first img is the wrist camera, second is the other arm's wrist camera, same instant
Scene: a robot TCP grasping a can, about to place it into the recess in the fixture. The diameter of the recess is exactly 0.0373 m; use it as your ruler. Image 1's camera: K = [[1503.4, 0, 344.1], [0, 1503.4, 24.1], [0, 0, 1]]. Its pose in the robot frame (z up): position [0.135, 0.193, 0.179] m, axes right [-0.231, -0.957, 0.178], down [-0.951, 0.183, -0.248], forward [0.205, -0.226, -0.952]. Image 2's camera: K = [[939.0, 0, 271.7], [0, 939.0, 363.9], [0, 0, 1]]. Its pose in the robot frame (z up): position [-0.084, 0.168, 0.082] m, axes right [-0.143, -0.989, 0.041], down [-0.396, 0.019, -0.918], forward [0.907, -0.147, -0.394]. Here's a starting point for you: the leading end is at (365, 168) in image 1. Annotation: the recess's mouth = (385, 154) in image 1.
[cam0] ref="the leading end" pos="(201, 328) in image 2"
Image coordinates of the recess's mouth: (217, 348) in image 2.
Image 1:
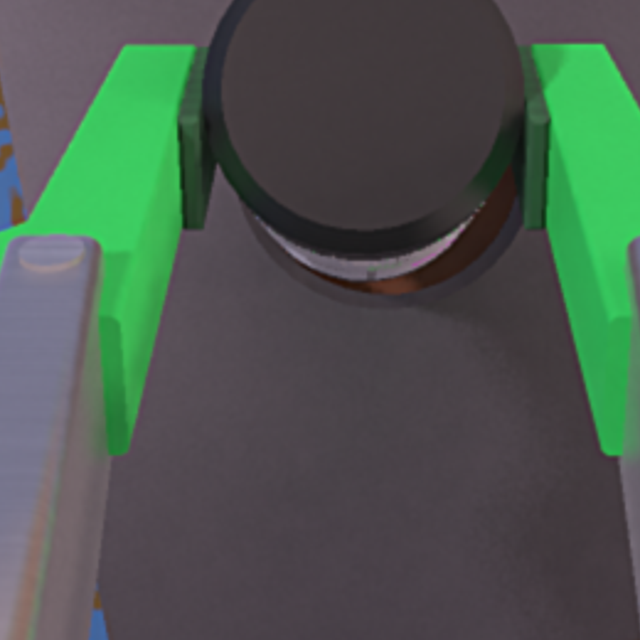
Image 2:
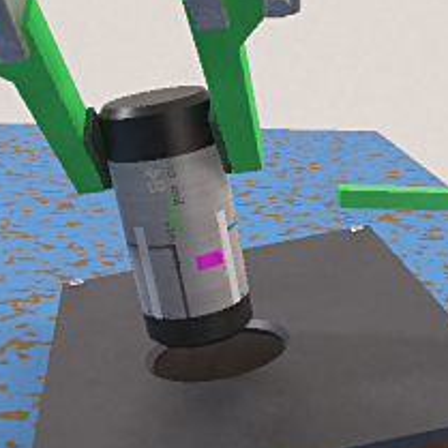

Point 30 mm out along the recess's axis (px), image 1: (388, 122)
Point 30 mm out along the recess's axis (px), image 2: (197, 246)
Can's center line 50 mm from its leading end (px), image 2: (164, 147)
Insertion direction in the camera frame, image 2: [0.15, 0.90, 0.42]
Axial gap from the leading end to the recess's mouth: 7.6 mm
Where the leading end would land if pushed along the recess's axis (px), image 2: (206, 353)
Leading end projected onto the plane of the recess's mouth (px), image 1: (365, 174)
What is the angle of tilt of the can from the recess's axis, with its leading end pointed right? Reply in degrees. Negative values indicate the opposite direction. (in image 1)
0.2
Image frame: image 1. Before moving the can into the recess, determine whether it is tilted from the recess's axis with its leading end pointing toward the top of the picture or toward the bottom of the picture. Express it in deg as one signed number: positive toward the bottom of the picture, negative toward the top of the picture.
0.1
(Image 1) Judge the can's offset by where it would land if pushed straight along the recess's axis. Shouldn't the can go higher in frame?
Yes
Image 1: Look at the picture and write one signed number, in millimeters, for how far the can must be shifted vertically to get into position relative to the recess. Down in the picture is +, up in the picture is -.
-2.8 mm
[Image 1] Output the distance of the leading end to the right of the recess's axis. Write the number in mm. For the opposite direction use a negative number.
-2.7
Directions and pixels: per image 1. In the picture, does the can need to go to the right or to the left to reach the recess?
It needs to go to the right.
